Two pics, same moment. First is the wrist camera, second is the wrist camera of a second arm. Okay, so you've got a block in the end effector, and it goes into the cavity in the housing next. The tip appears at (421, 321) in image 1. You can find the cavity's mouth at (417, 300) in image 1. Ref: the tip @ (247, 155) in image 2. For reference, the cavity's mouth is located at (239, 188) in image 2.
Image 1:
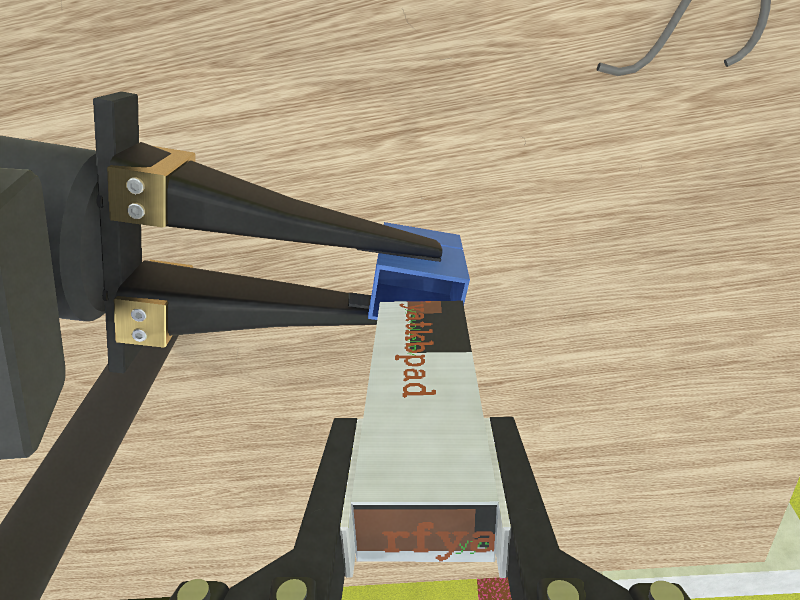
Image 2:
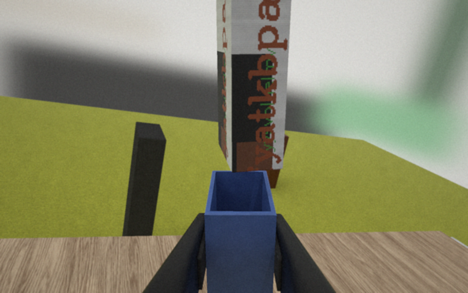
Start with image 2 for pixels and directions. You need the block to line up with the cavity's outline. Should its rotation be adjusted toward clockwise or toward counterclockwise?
It should be adjusted toward clockwise.
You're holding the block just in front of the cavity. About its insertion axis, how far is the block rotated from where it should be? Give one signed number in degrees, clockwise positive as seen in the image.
-11°
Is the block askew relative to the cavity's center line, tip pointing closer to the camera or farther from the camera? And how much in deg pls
0°
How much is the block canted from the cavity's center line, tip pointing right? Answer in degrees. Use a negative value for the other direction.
0
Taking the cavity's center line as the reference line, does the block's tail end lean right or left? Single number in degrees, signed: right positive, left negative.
0
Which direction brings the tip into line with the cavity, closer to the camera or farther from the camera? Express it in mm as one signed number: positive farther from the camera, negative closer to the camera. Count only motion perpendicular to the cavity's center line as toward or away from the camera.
-1.8
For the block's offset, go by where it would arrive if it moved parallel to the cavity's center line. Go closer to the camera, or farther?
Closer.
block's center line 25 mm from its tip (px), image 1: (422, 360)
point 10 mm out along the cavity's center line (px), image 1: (417, 312)
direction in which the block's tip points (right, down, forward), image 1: [0.03, -0.42, 0.91]
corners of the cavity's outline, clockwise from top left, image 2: (215, 171), (263, 171), (271, 211), (209, 211)
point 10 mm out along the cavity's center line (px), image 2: (239, 161)
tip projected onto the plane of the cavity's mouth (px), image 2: (246, 186)
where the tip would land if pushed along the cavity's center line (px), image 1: (421, 306)
